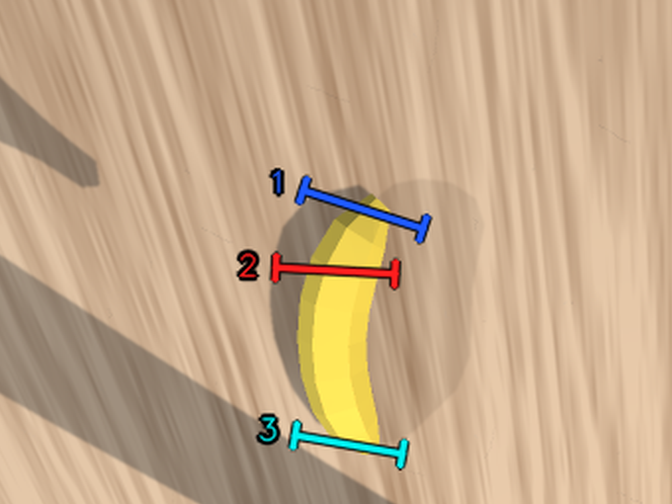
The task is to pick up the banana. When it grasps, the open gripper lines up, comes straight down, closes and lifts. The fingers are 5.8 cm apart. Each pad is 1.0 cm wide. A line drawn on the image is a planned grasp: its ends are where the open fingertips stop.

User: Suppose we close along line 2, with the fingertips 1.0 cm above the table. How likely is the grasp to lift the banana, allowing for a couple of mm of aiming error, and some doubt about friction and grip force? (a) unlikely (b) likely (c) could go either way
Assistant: b
